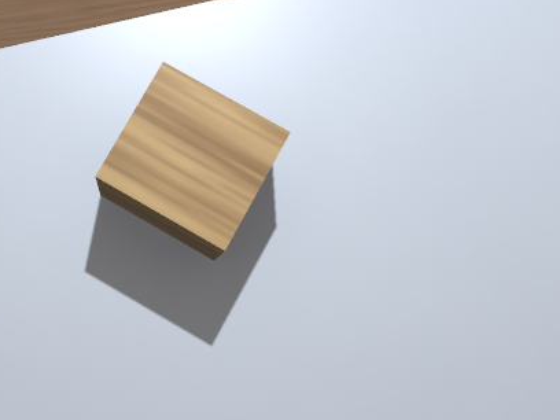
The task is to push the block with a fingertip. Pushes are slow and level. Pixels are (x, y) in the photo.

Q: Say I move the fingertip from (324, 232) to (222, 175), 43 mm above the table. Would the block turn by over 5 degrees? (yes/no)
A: no
